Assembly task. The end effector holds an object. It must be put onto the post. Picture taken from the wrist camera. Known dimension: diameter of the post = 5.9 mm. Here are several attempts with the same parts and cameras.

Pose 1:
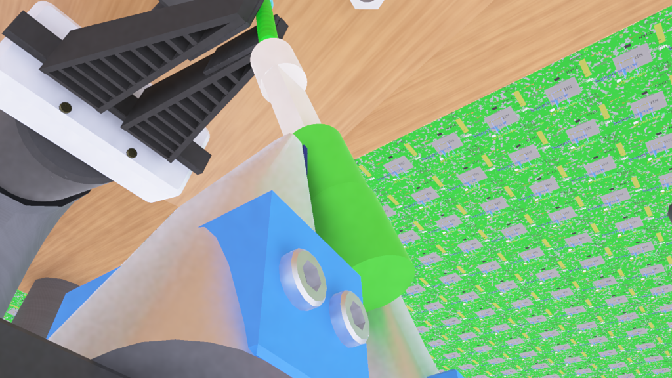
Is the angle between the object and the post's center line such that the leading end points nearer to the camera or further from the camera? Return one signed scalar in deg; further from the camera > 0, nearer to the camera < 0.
-5

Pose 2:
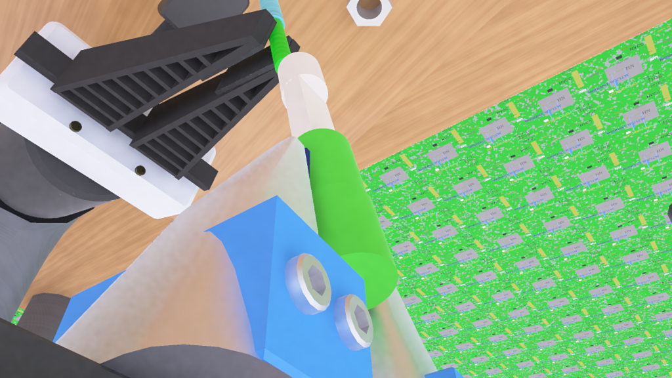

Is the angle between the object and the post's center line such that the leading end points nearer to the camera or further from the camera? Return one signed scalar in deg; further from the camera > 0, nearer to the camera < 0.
-1

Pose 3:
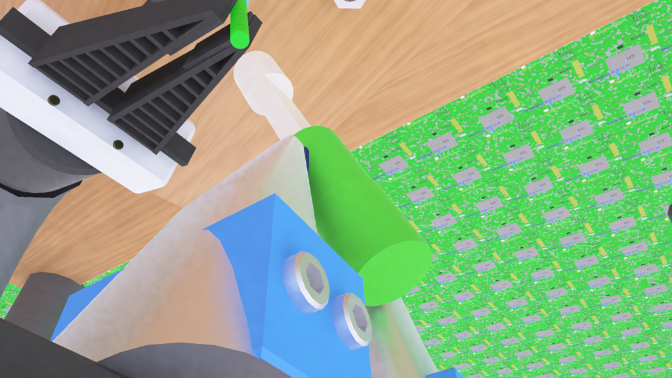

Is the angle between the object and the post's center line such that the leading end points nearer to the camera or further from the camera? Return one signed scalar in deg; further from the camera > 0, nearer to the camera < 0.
-1

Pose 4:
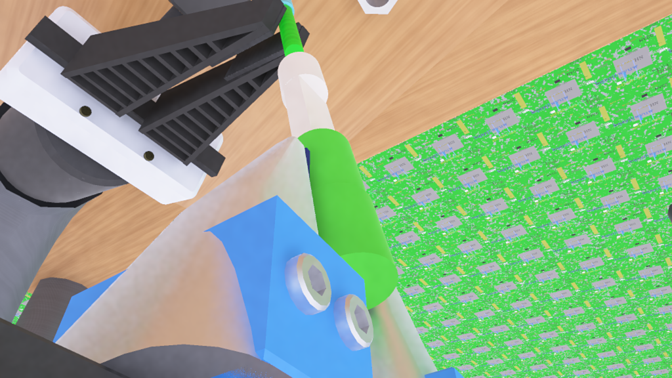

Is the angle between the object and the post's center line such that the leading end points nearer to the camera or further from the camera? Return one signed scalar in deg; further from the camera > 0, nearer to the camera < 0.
0

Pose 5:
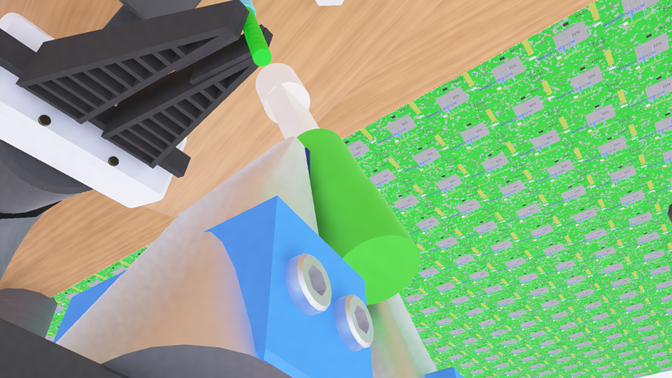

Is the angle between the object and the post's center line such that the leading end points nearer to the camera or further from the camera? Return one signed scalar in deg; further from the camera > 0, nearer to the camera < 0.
5

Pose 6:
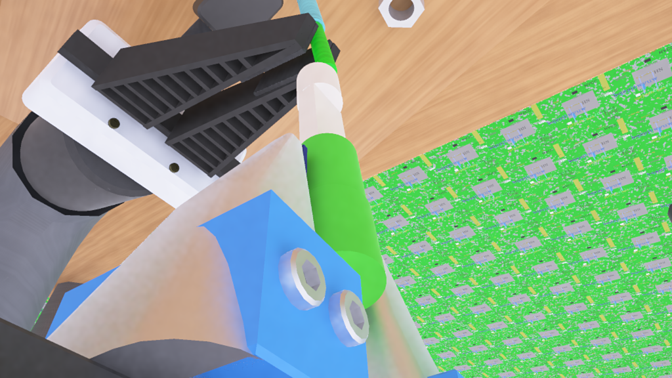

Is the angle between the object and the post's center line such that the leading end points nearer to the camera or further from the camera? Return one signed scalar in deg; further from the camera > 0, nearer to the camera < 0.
3
